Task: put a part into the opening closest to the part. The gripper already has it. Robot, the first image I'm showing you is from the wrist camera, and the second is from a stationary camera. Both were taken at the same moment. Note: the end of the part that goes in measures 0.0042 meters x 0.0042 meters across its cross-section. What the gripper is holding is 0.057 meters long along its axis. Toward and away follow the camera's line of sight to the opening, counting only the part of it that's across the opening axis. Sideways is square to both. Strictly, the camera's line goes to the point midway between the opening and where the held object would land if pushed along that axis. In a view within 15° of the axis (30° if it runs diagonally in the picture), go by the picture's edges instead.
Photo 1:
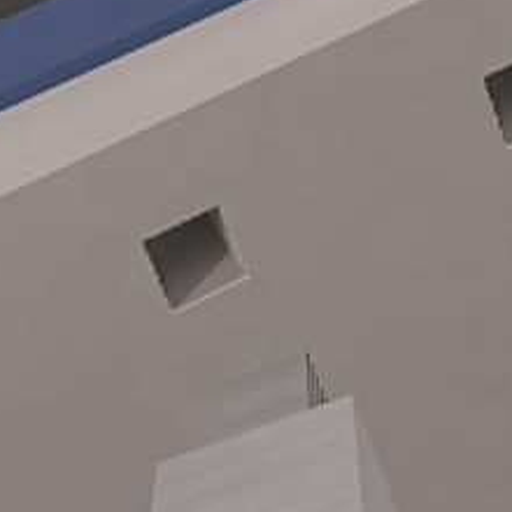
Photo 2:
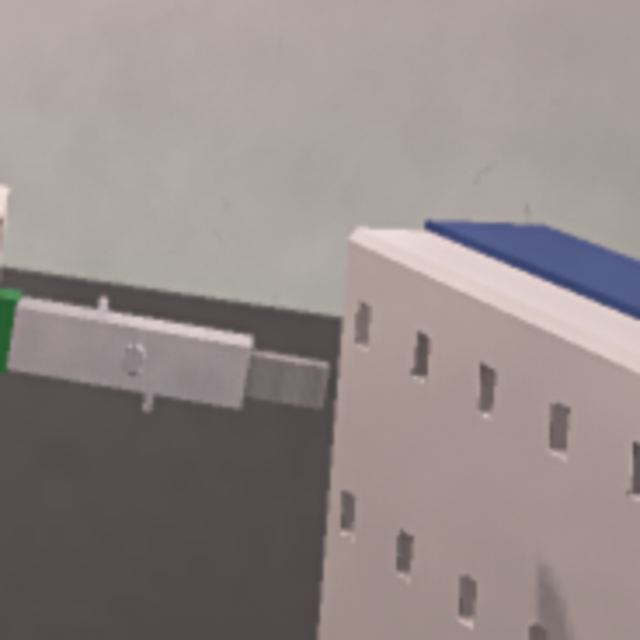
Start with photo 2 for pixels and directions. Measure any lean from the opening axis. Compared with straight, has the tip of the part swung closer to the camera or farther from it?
closer

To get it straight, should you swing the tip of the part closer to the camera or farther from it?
farther

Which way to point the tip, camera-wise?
Away from the camera.

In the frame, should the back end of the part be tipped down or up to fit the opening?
down

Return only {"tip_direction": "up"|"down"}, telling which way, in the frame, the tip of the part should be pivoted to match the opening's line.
{"tip_direction": "up"}

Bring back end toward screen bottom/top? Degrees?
Toward screen bottom, 8.0°
